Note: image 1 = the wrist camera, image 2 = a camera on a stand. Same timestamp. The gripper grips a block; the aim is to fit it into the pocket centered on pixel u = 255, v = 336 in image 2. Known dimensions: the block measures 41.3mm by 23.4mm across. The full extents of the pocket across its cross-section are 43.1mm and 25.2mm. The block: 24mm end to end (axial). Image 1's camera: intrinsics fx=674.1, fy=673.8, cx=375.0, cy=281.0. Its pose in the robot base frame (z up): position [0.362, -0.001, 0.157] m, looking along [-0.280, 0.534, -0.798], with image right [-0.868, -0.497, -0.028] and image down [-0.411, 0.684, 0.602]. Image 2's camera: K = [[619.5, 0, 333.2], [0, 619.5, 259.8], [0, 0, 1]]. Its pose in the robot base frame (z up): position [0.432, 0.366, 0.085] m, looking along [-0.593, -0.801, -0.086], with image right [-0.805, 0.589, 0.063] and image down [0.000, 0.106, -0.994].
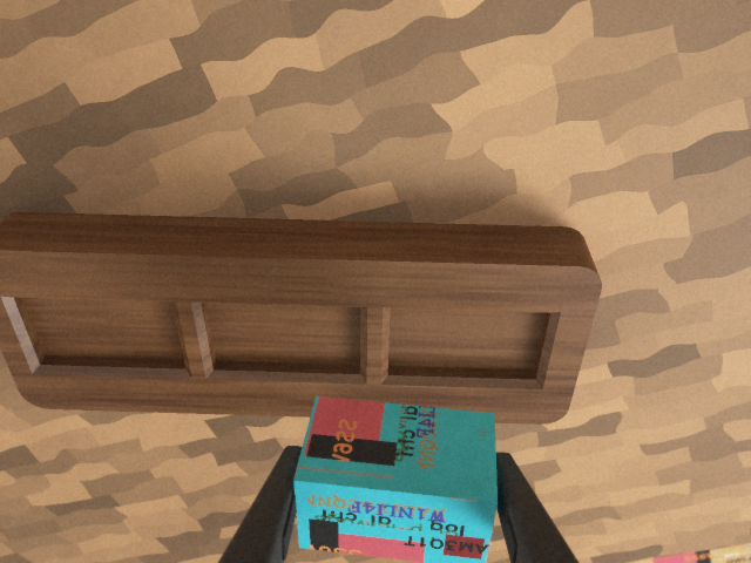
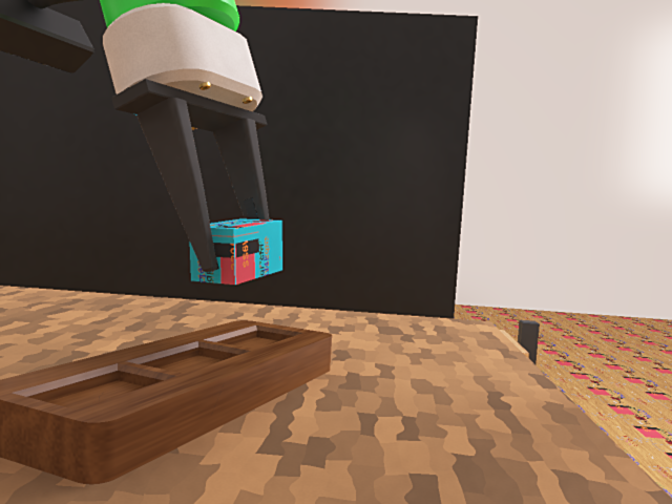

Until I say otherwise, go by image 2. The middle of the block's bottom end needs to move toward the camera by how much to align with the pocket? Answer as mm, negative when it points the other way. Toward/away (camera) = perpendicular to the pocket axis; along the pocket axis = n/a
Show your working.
Image 2: leading end at (239, 275), pocket at (255, 336)
Image 1: leading end at (402, 439), pocket at (466, 350)
Let g be the gap along the axis, d the offset away from image 2's camera, and s the offset to the right in image 2
s ≈ -9.6 mm
In image 2 it looks 28.1 mm out along the axis: 0.98 g + 0.21 d = 28.1
In image 1 it looks -17.7 mm across the axis (right is positive): 0.93 d + 0.37 s = -17.7
Solving: g = 31.9 mm, d = -15.2 mm
=> -15.2
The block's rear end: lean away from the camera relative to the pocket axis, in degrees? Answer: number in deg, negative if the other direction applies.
-3
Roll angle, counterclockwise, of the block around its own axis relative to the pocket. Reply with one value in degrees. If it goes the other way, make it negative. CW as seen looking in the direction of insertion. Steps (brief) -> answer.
Across its leading end, its midline runs from (218, 273) to (260, 276)
Matched to the pocket, that would run from (218, 273) to (260, 276)
So it's rolled about 0°
=> 0
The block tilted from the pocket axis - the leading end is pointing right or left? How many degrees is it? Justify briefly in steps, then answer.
Leading end at (239, 275)
20 mm back along its center line: (237, 232)
If it were straight, that would be at (241, 232)
The difference has a component of 3.3 px left
At about 2.17 px/mm, that's 3.3 / 2.17 = 1.5 mm
Its rear end leans asin(1.5 / 20) = 4° that way, so its leading end points right
=> right, 4°
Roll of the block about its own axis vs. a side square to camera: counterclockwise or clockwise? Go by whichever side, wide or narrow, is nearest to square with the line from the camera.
clockwise
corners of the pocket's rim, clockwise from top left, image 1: (390, 313), (551, 317), (536, 384), (387, 380)
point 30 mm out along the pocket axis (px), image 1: (476, 434)
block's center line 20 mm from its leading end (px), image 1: (394, 509)
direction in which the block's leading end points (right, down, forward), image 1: [0.12, -0.57, 0.81]
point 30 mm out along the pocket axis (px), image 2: (259, 276)
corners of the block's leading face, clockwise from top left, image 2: (191, 280), (242, 266), (282, 269), (235, 284)
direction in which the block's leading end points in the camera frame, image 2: [0.00, 0.99, 0.16]
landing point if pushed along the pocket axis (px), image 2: (235, 342)
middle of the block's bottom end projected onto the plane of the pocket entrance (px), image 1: (401, 348)
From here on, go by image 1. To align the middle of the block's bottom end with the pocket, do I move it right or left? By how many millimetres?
right, 17.8 mm
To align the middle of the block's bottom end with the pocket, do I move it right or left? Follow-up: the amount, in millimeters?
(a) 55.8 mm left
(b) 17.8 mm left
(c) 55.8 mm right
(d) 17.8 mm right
d
